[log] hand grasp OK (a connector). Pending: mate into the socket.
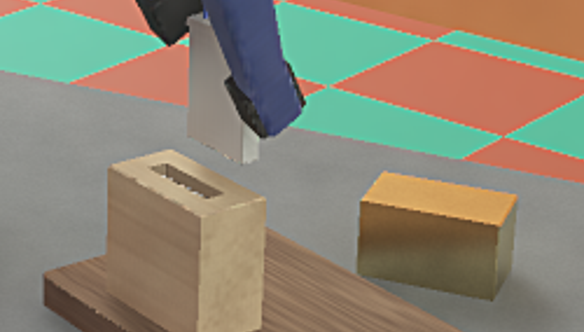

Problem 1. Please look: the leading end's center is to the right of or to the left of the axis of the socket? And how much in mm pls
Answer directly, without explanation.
7 mm right
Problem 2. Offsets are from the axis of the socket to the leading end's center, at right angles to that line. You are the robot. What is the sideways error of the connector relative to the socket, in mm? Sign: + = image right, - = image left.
+7 mm
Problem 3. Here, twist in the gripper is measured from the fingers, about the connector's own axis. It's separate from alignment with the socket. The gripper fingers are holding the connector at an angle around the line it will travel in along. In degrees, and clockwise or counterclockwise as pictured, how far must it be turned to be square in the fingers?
6 degrees, counterclockwise
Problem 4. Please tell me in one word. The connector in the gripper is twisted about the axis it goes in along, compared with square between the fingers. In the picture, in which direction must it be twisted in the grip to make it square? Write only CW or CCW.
CCW
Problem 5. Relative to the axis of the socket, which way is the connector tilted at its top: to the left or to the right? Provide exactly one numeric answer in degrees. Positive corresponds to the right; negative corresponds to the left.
0
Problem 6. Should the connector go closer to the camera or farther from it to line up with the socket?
Closer
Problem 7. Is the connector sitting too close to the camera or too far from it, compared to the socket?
Too far
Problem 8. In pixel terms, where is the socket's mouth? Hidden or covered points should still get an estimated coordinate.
[185, 180]
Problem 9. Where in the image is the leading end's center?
[221, 148]
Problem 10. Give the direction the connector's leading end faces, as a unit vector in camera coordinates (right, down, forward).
[0.01, 0.95, 0.30]
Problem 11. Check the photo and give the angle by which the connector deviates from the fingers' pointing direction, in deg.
44
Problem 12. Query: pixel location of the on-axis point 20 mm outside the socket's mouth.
[188, 90]
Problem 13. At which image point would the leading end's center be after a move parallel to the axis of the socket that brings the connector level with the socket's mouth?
[220, 169]
